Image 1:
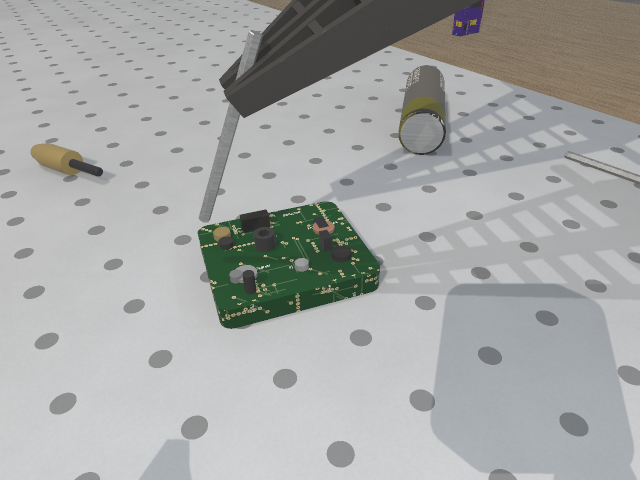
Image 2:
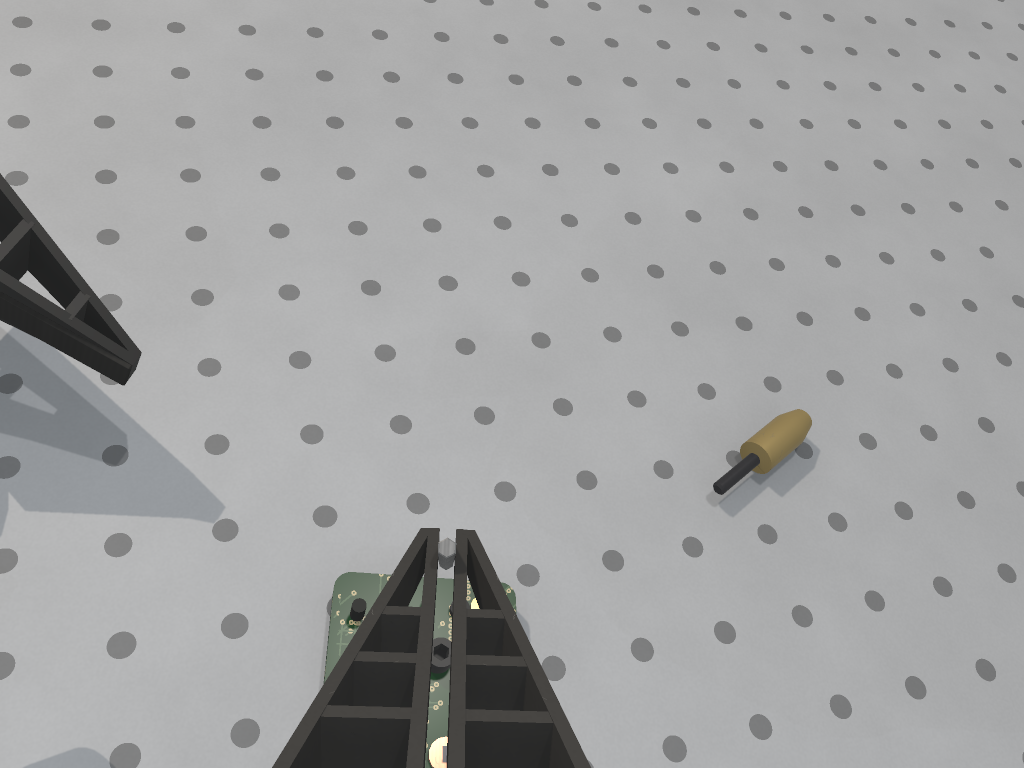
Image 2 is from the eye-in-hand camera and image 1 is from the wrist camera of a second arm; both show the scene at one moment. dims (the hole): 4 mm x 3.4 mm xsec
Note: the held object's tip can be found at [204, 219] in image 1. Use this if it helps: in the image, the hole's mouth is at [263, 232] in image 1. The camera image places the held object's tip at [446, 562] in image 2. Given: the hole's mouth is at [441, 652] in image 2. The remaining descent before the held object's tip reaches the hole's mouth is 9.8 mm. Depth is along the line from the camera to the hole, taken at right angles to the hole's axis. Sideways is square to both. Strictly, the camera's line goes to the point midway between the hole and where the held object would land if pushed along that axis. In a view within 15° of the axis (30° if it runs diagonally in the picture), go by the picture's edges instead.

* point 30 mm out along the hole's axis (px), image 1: [254, 145]
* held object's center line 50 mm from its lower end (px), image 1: [250, 54]
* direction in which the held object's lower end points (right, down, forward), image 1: [-0.35, 0.74, 0.57]
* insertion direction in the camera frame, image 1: [0.02, 0.81, 0.59]
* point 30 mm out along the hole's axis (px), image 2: [465, 606]
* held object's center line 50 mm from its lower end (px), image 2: [446, 549]
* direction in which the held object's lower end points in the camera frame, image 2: [-0.07, 0.24, 0.97]
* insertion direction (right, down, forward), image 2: [-0.22, 0.54, 0.81]
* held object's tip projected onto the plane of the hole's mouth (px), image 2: [439, 578]
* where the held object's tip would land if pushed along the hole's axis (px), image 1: [209, 246]
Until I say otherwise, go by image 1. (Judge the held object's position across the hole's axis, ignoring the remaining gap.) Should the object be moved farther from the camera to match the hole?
Yes
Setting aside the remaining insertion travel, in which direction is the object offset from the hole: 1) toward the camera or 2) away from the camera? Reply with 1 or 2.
1
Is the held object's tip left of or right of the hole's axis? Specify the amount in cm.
left, 1.71 cm
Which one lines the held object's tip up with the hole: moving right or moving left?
right
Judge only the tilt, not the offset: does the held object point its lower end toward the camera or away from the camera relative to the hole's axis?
away
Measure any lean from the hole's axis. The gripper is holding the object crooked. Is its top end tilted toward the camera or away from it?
toward
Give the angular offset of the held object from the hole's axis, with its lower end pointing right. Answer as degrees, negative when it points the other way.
-21
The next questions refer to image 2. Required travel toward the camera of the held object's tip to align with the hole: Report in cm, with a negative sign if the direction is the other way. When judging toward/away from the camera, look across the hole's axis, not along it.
1.56
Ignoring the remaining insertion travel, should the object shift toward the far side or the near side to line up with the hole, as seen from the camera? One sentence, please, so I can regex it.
It should shift toward the near side.
